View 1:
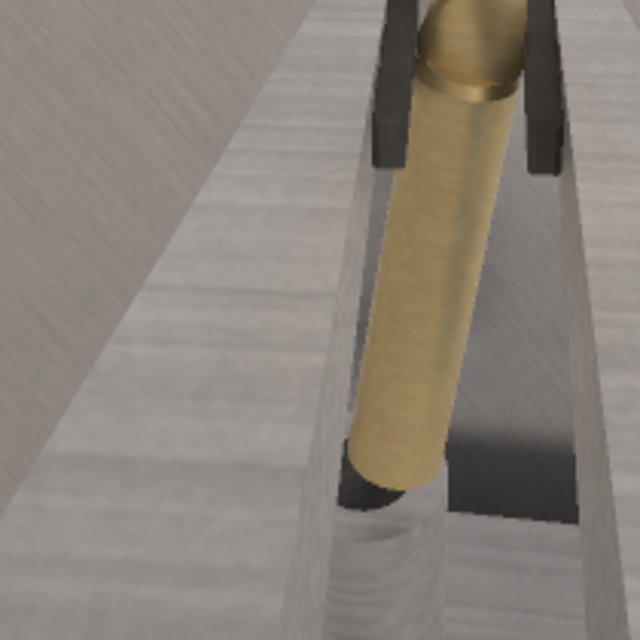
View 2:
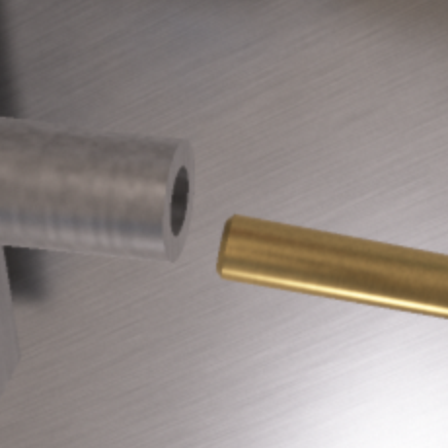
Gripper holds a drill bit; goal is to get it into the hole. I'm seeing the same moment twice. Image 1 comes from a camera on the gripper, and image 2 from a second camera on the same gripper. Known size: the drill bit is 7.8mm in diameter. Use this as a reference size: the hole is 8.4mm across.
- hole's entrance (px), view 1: (363, 472)
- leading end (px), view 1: (393, 460)
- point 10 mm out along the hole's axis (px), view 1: (362, 383)
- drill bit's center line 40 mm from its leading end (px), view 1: (473, 33)
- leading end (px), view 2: (221, 245)
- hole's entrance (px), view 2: (179, 201)
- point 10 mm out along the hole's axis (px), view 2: (267, 211)
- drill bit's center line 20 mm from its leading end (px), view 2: (392, 276)
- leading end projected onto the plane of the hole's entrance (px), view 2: (173, 239)
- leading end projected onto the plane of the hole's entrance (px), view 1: (393, 509)
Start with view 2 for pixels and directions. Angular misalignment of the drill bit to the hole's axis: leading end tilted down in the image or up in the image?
up
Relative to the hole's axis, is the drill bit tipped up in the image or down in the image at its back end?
down
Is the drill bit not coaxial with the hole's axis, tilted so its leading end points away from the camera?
no
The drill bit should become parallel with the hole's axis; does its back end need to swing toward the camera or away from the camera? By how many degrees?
toward, 7°
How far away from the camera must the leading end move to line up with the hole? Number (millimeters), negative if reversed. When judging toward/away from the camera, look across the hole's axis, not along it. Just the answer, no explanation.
1
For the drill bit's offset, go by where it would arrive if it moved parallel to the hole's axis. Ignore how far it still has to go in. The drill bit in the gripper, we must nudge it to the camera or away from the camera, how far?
Away from the camera, 1 mm.
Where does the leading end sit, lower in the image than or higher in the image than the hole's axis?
lower
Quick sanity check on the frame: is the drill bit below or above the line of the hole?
Below
